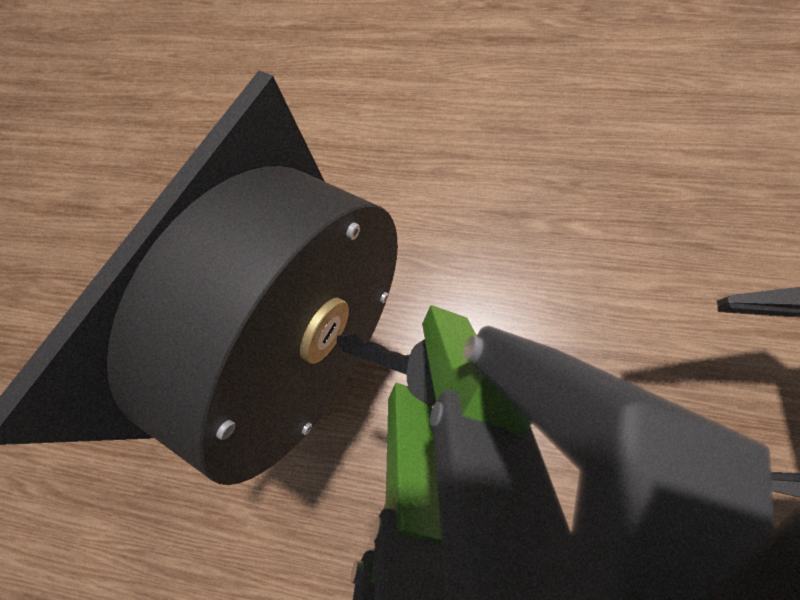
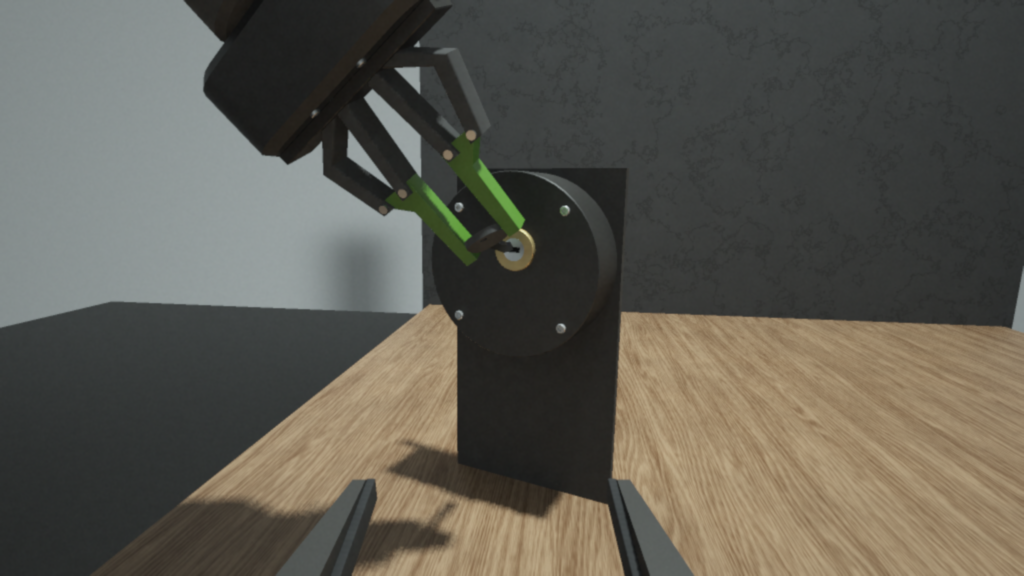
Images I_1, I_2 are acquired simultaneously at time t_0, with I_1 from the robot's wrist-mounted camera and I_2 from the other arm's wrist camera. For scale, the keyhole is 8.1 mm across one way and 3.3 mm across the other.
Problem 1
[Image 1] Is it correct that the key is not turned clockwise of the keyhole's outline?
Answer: Yes
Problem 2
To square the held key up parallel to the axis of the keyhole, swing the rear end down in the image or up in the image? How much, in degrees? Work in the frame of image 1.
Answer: down, 8.3 deg
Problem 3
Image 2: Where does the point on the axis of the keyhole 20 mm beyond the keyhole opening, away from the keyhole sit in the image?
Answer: (497, 252)
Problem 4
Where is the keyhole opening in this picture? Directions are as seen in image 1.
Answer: (329, 333)
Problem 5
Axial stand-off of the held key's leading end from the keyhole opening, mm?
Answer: 4.4 mm
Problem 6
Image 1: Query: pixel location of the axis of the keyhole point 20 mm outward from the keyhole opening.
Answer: (377, 359)
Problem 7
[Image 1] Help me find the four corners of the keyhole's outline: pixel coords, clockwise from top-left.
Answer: (334, 322), (336, 324), (324, 343), (322, 341)
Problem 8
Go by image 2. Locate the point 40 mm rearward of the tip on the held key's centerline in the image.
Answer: (485, 238)
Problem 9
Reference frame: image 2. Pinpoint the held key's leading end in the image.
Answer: (510, 248)
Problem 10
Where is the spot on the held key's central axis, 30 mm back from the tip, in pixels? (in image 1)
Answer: (415, 364)
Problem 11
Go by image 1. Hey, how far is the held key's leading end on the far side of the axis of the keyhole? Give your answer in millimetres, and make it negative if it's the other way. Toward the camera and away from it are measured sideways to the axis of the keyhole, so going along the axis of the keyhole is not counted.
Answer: -1.2
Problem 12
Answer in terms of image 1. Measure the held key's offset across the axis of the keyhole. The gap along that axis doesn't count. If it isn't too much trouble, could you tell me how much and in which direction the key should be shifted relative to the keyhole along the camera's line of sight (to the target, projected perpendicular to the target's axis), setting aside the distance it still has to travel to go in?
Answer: 1.2 mm away from the camera
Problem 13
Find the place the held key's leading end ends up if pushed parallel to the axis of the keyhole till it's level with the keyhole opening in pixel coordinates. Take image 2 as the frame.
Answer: (513, 247)
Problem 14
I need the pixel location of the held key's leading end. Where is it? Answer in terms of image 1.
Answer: (338, 338)
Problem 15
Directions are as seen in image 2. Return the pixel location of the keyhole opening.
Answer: (513, 249)
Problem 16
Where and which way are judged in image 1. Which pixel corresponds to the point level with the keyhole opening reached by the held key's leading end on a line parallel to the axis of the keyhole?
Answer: (328, 332)
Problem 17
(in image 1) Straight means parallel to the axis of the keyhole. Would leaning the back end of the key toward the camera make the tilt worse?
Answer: Yes
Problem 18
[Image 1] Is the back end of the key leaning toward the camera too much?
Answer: Yes
